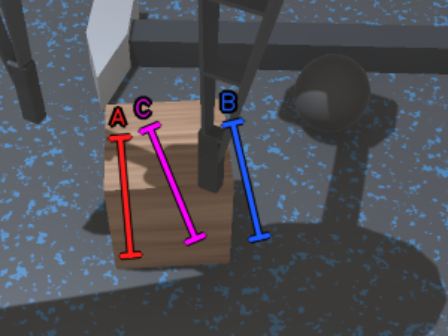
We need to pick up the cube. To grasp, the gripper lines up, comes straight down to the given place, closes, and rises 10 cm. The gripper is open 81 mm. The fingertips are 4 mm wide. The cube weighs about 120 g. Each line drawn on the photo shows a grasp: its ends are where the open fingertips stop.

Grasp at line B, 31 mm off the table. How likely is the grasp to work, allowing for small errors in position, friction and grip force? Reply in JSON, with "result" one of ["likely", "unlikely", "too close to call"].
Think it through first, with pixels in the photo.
Open fingertips: [232, 123] and [259, 237]
Way in: clear.
Between the pads: nothing. They close 6 mm to the side of it.
Answer: {"result": "unlikely"}
